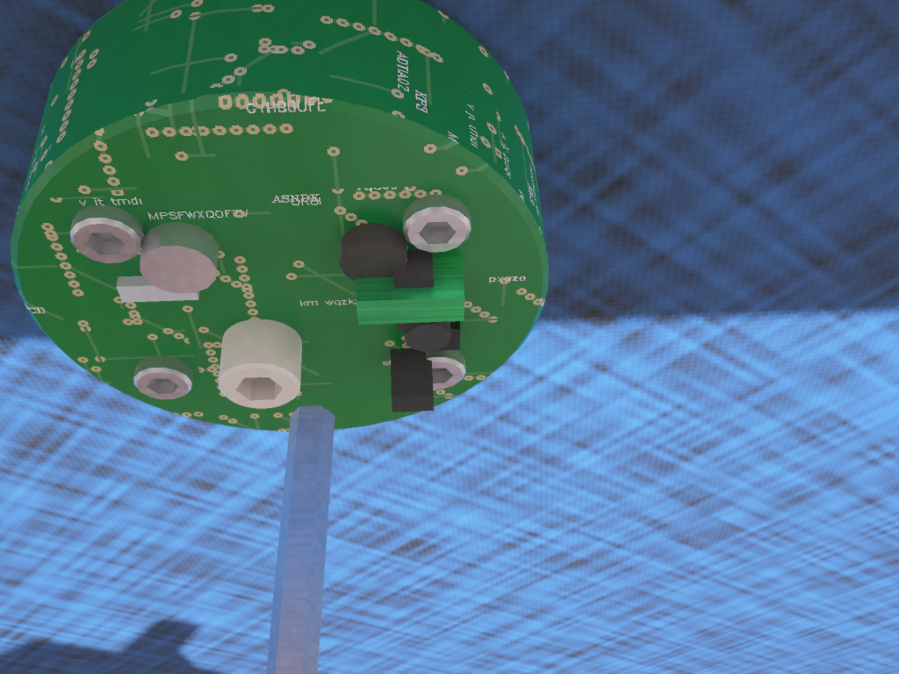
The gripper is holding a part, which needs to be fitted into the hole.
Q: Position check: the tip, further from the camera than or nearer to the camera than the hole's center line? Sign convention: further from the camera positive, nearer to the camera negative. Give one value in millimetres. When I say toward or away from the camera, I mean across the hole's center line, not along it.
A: -9
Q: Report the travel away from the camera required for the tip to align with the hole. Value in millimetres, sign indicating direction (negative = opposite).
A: 9
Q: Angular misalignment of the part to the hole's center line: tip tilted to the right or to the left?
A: right
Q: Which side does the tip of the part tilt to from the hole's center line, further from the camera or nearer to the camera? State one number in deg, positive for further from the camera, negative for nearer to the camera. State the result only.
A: -4
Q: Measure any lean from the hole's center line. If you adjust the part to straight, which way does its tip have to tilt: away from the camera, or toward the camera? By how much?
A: Away from the camera, 4 degrees
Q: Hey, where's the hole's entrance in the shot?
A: (259, 389)
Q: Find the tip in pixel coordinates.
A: (313, 413)
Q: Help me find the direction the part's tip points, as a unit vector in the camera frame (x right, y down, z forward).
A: [0.00, -0.84, 0.54]
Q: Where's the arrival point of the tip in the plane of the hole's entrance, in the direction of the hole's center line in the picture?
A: (315, 342)
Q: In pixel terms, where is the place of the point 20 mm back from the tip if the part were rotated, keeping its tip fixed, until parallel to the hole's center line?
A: (306, 613)
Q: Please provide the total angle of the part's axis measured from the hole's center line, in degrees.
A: 4 degrees
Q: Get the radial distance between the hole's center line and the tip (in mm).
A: 11 mm
